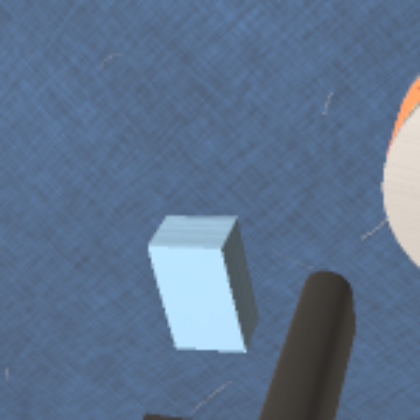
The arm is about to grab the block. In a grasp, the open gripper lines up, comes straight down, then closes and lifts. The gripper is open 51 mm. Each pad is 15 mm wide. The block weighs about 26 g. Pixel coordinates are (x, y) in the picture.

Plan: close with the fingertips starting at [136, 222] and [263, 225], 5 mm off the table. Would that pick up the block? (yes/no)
yes
